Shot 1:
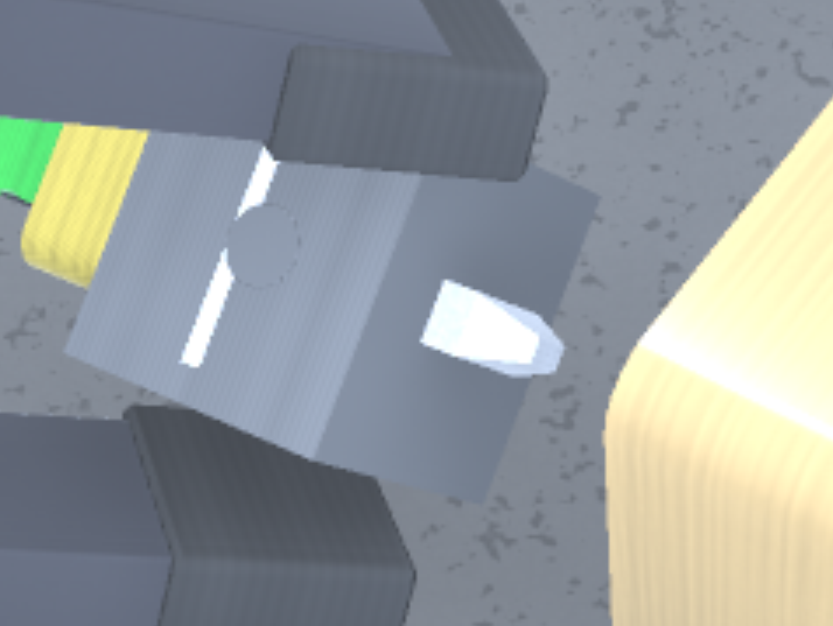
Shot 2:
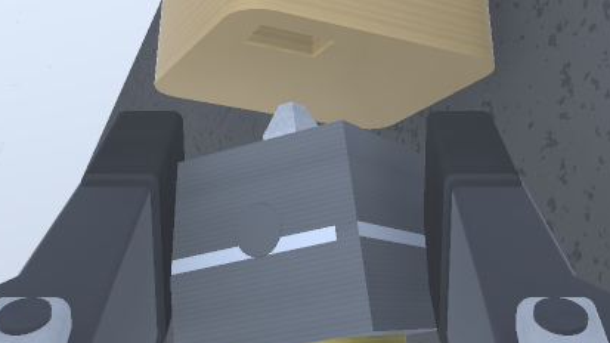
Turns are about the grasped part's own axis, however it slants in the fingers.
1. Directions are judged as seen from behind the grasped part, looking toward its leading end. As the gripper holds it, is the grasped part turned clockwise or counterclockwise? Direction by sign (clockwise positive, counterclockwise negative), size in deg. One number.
-26
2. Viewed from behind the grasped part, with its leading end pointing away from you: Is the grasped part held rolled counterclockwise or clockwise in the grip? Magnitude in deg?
26 degrees counterclockwise
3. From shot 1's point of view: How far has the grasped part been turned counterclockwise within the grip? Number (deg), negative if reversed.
-26
